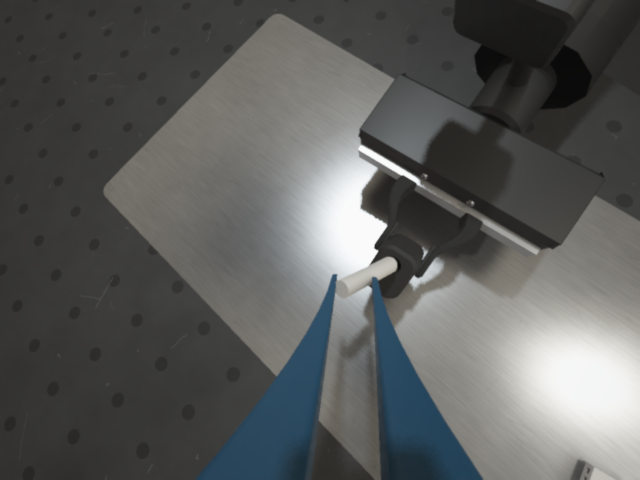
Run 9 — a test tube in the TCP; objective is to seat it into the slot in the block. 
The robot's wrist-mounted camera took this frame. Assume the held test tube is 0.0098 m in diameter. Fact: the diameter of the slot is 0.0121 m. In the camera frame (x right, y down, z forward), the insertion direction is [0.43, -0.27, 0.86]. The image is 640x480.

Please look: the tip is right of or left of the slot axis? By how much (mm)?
right, 1 mm
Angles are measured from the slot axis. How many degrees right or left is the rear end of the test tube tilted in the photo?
19° left.
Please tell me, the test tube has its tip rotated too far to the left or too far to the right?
Too far to the right.
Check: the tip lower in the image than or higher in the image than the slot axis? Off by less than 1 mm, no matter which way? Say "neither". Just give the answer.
higher
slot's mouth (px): [391, 265]
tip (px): [390, 264]
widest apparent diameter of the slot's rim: 20 px
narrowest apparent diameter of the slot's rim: 17 px
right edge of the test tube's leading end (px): [397, 266]
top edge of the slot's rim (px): [392, 256]
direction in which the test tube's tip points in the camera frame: [0.71, -0.23, 0.67]
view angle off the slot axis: 24°
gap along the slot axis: 7 mm
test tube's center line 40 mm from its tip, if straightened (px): [371, 290]
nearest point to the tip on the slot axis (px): [388, 269]
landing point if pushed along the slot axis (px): [393, 260]
